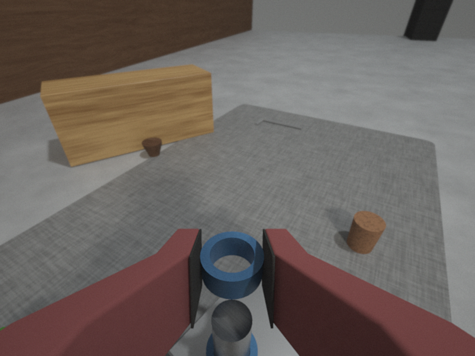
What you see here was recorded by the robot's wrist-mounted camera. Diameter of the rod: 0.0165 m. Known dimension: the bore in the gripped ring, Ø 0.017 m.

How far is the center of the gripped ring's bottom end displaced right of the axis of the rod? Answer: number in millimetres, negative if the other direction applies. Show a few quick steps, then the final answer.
Bottom at (232, 271), rod at (231, 319)
Gap along the axis ≈ 15.5 mm
Pushed straight on, it lands at (232, 293)
Its miss has a component of 0.2 px right
Scale that way ≈ 2.39 px/mm
Offset = 0.2 / 2.39 = 0.1 mm
So: +0.1
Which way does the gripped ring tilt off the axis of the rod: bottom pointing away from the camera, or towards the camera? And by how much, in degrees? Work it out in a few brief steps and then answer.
Bottom at (232, 271)
10 mm back along its center line: (232, 254)
If it were straight, that would be at (232, 256)
The difference has a component of 1.4 px away from the camera
At about 2.18 px/mm, that's 1.4 / 2.18 = 0.6 mm
Its top leans asin(0.6 / 10) = 3° that way, so its bottom points towards the camera
So: towards, 3 degrees
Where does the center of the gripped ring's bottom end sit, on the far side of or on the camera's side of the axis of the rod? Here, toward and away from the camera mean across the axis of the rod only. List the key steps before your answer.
Bottom at (232, 271), rod at (231, 319)
Gap along the axis ≈ 15.5 mm
Pushed straight on, it lands at (232, 293)
Its miss has a component of 26.2 px away from the camera
Scale that way ≈ 2.36 px/mm
Offset = 26.2 / 2.36 = 11.1 mm
So: far side
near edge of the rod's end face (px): (231, 342)
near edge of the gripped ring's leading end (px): (232, 300)
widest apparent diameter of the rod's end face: 43 px
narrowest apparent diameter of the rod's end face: 41 px
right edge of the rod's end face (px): (252, 319)
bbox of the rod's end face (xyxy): [211, 299, 252, 342]
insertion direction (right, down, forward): [0.00, 0.81, 0.58]
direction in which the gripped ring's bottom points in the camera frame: [0.00, 0.85, 0.53]
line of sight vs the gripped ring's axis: 38 degrees
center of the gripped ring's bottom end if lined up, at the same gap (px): (231, 298)
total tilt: 4 degrees
